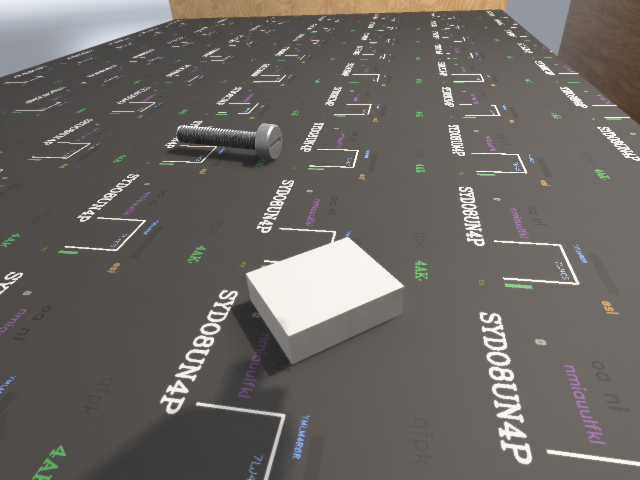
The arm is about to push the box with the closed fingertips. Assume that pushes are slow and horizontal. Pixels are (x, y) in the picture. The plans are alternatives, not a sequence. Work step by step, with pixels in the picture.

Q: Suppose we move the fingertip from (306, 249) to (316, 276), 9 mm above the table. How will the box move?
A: Center of mass: (323, 293)
The line of the push goes through the center of mass.
That leaves almost no lever to turn it.
Answer: It slides along with almost no turn.

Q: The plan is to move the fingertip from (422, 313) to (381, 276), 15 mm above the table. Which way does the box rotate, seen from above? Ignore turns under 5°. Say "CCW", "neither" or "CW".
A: Center of mass: (323, 293)
Looking along the push, its line passes 37 mm right of the center of mass.
Pushing on the right turns it counterclockwise.
Answer: CCW

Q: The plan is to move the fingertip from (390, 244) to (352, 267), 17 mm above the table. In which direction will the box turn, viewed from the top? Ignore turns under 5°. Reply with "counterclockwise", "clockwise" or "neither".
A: Center of mass: (323, 293)
The line of the push goes through the center of mass.
That leaves almost no lever to turn it.
Answer: neither

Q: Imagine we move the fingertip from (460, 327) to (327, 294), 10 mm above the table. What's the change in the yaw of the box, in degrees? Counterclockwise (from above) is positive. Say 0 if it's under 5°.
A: Center of mass: (323, 293)
Looking along the push, its line passes 1 mm right of the center of mass.
The fingertip meets that side 38° from head-on, so it slides along it, and the force ends up right of the center of mass.
That turns it counterclockwise.
Answer: 24

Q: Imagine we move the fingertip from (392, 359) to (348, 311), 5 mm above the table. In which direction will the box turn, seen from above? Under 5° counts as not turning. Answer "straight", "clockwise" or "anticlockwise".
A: Center of mass: (323, 293)
Looking along the push, its line passes 8 mm right of the center of mass.
Pushing on the right turns it counterclockwise.
Answer: anticlockwise

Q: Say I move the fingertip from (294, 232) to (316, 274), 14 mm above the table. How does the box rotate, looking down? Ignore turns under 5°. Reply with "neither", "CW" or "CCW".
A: Center of mass: (323, 293)
Looking along the push, its line passes 1 mm left of the center of mass.
That leaves almost no lever to turn it.
Answer: neither
